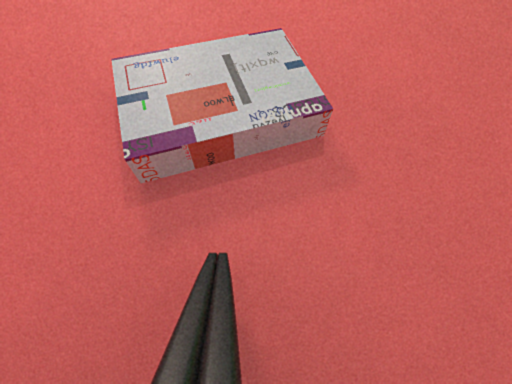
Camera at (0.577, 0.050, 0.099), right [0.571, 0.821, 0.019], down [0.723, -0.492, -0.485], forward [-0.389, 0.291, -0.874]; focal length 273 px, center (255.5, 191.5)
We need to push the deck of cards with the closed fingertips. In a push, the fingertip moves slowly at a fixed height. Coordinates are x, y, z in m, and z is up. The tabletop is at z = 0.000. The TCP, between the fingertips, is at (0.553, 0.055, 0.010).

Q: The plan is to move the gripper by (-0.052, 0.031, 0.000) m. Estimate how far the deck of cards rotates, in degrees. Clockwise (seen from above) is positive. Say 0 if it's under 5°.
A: 0

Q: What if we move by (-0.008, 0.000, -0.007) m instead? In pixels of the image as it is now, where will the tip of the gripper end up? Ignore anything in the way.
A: (209, 251)

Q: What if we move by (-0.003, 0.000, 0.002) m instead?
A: (213, 254)
